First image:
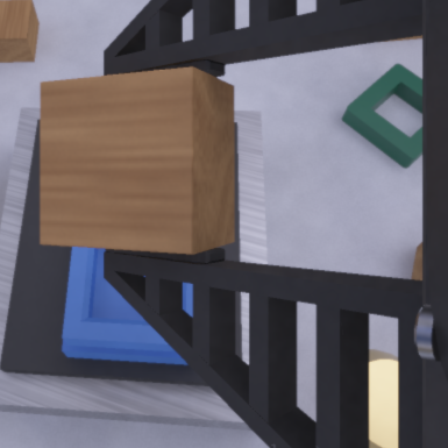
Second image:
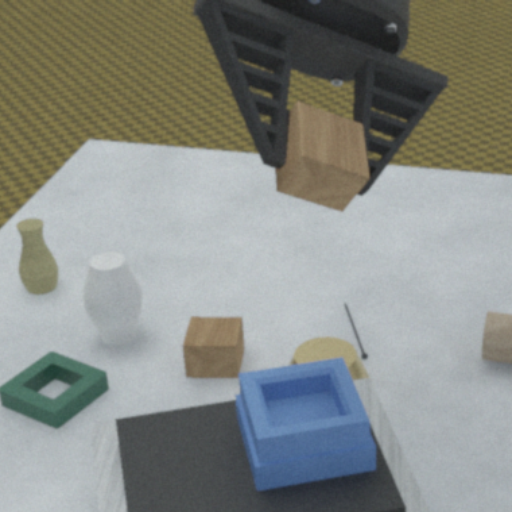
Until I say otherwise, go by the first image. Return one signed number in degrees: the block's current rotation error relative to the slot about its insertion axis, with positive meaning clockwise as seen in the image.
4

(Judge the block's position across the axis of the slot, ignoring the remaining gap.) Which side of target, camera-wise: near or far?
Near.

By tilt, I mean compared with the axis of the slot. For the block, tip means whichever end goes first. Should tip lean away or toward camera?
toward

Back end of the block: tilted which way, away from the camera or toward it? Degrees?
Toward the camera, 23°

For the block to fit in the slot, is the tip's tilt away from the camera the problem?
Yes

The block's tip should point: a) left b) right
a

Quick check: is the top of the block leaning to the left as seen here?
Yes.

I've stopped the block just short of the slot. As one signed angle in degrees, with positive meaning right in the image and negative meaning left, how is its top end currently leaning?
-26°

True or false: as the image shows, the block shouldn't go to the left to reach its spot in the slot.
False

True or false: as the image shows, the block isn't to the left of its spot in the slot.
True
